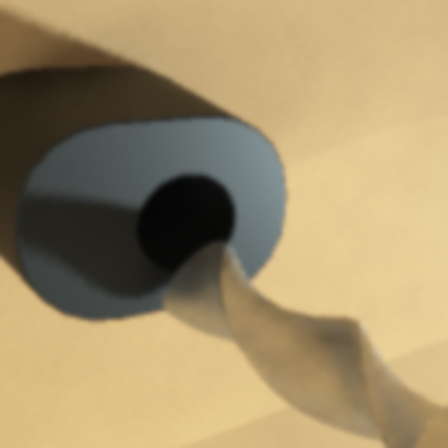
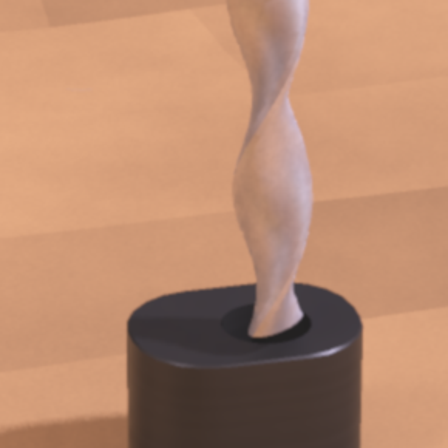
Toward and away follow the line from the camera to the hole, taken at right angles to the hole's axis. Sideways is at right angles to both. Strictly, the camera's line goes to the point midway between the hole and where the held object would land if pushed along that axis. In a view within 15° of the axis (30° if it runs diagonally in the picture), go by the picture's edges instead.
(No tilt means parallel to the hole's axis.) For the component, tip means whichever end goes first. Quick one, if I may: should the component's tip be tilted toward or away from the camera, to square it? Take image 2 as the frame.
Away
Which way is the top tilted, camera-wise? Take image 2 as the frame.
Away from the camera.
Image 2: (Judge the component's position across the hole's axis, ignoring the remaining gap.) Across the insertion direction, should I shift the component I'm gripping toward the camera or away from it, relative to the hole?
I should shift it away from the camera.
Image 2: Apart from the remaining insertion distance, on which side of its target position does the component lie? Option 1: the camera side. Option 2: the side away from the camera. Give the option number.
1
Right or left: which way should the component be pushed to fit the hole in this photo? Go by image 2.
It should be pushed to the left.
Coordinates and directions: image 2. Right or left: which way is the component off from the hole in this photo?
It's off to the right.
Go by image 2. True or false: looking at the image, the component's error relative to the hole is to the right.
True
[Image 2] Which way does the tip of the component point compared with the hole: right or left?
Right
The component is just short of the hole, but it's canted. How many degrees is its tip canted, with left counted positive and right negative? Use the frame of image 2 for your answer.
-2°
